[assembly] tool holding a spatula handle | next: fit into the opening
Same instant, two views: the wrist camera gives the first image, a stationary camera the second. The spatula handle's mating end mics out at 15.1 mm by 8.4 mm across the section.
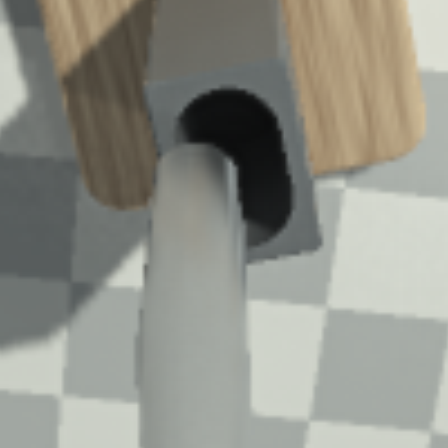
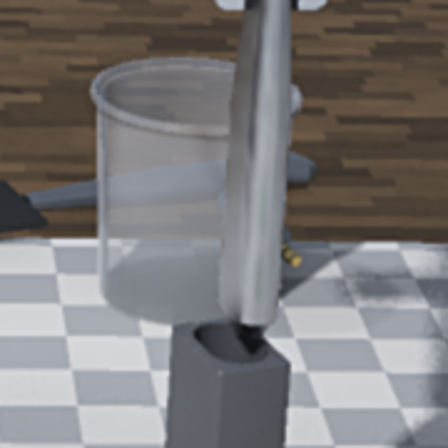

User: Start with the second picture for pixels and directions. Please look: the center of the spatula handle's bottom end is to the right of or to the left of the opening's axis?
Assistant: right

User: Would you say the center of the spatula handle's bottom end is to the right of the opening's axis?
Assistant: yes

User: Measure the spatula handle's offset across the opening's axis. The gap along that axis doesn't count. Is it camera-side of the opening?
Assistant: No.

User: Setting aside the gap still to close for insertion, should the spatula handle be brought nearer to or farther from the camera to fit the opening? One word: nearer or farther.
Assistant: nearer

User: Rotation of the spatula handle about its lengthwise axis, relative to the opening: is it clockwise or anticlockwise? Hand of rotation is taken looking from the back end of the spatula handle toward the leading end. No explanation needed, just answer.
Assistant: clockwise
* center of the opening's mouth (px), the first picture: (234, 169)
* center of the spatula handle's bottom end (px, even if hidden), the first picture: (200, 199)
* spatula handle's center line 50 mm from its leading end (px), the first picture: (194, 427)
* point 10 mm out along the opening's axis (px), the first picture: (235, 203)
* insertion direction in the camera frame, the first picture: [0.00, -0.48, 0.88]
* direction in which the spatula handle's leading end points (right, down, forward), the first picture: [0.00, -0.48, 0.88]
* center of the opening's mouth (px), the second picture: (230, 343)
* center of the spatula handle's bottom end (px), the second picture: (246, 328)
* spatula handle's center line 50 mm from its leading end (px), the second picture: (263, 71)
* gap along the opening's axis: 1.7 mm
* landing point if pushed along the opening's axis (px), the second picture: (245, 336)
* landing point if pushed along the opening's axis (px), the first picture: (200, 193)

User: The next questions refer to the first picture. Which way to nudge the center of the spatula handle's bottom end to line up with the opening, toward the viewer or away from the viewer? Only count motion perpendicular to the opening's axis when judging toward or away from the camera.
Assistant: toward

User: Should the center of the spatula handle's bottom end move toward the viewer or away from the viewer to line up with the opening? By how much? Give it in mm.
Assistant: toward, 2.7 mm
